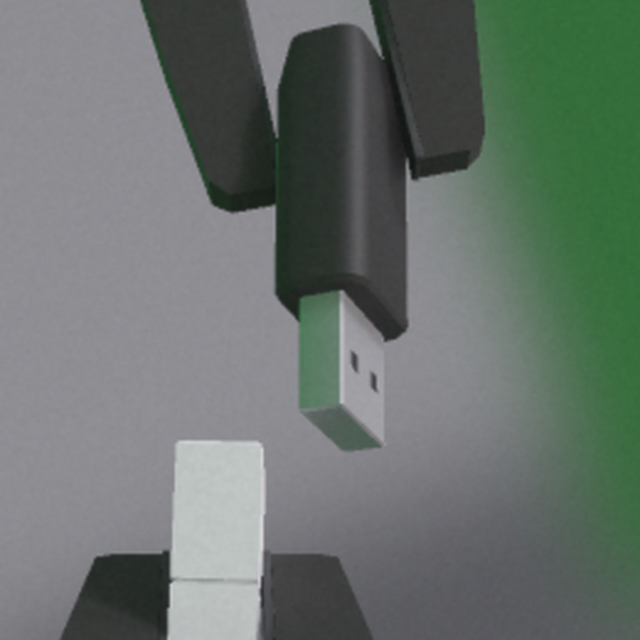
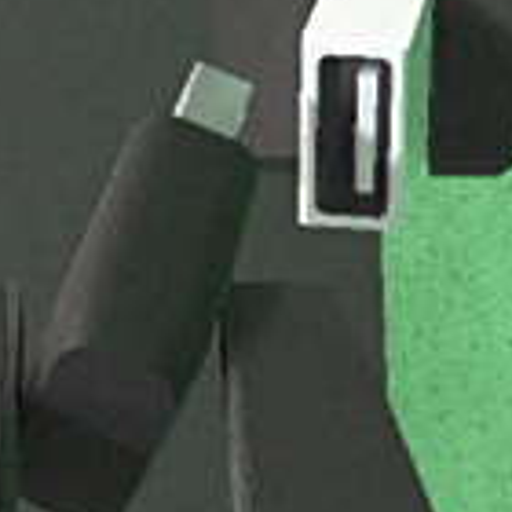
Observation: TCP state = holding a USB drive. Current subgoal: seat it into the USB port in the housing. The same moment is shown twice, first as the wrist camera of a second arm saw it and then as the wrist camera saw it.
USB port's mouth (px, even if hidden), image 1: (222, 461)
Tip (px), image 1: (342, 430)
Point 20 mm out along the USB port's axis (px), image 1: (229, 264)
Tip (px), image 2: (196, 135)
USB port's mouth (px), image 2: (352, 136)
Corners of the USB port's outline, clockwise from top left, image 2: (321, 57), (388, 61), (383, 215), (318, 210)
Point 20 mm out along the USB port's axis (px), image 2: (315, 245)
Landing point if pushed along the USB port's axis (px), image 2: (204, 120)
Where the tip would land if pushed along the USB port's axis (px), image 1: (341, 462)
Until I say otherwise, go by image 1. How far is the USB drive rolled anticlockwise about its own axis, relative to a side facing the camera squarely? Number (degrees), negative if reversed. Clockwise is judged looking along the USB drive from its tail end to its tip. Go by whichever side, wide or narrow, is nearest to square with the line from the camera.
-21
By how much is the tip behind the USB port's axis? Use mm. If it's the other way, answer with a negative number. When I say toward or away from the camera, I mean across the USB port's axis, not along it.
-1
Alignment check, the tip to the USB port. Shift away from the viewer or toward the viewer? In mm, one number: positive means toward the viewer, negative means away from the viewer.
-1
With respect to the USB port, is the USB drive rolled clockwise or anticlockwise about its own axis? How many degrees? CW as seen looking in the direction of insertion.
23 deg clockwise
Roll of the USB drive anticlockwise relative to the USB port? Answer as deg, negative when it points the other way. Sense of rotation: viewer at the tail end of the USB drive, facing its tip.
-23
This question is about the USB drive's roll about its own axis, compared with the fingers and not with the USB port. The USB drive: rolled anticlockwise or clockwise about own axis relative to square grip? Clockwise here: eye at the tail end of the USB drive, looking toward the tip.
Clockwise
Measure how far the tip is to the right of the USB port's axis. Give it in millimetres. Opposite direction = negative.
11
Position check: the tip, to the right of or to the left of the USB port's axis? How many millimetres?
11 mm right
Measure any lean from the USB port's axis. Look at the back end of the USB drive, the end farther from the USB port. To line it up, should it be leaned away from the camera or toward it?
Toward it
